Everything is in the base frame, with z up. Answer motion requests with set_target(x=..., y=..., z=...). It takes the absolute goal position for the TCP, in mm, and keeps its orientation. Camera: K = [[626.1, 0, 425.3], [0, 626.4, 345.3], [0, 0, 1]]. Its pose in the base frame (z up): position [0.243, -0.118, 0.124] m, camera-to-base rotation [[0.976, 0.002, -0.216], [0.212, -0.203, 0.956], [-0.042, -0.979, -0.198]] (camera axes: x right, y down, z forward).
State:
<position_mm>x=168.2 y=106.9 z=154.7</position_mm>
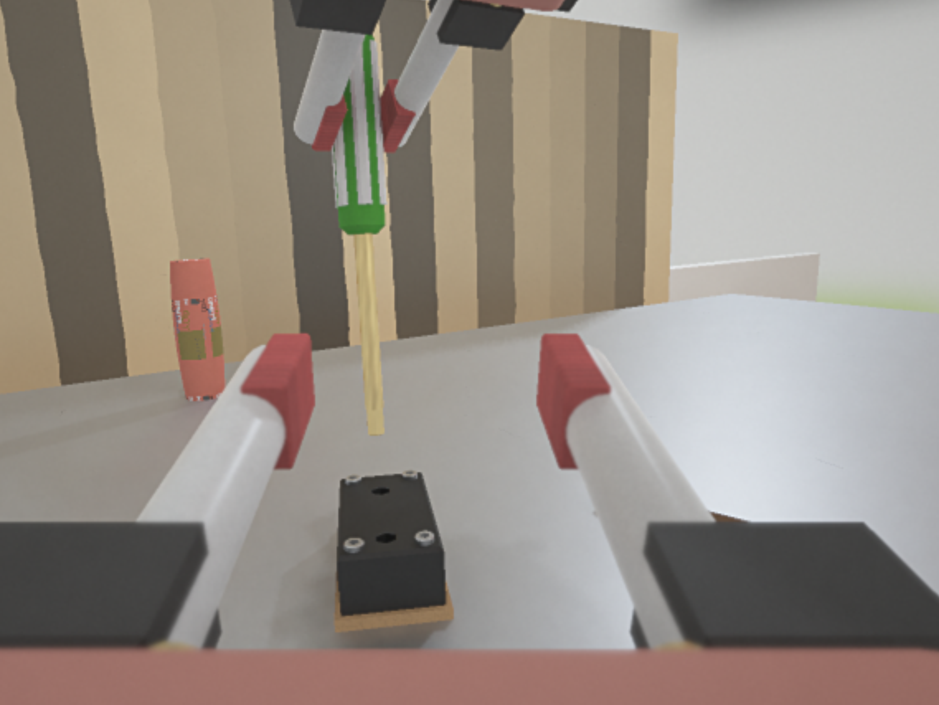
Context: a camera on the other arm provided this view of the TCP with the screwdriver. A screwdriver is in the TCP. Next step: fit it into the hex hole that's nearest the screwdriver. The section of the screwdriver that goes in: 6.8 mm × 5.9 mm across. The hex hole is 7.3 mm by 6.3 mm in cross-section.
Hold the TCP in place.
set_target(x=168.2, y=106.9, z=154.7)
